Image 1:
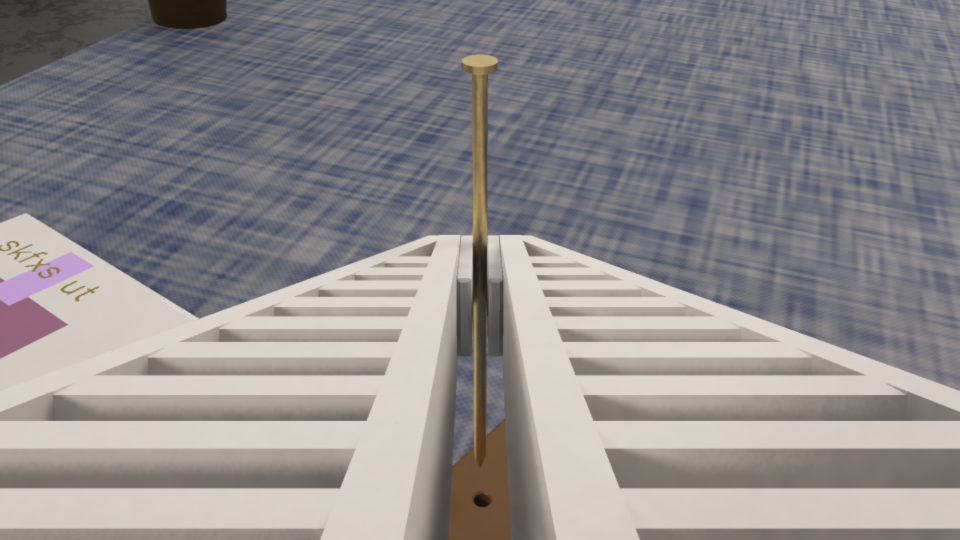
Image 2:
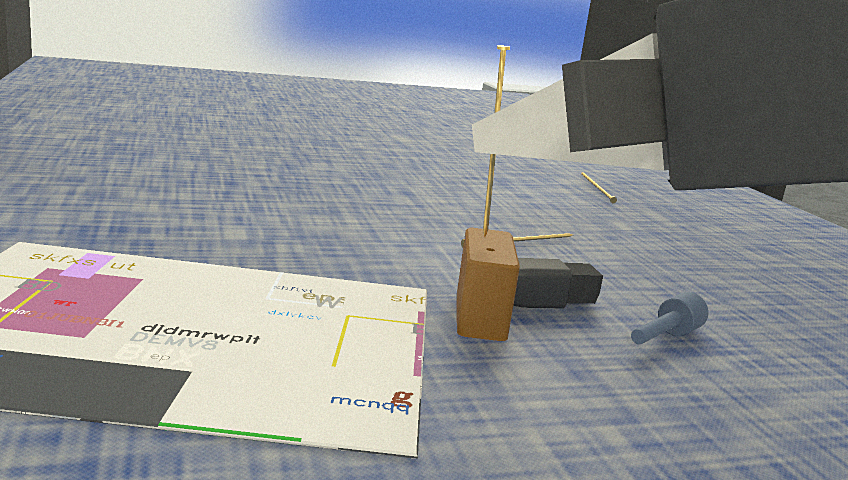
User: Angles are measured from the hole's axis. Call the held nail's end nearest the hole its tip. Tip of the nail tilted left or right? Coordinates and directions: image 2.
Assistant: Right

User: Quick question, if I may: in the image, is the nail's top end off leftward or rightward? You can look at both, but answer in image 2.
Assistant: It is off 3° leftward.

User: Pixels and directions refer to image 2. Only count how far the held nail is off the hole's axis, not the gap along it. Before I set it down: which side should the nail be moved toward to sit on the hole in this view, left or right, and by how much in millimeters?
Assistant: Right, 2.8 millimeters

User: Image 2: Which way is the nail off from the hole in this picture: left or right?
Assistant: left

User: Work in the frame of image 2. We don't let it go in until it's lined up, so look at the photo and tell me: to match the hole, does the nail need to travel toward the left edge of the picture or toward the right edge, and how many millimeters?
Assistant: Toward the right edge, 2.8 mm

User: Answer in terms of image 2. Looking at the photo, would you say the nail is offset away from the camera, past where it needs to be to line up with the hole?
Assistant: Yes

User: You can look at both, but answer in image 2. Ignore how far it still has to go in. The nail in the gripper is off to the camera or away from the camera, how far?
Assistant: Away from the camera, 2.3 mm.
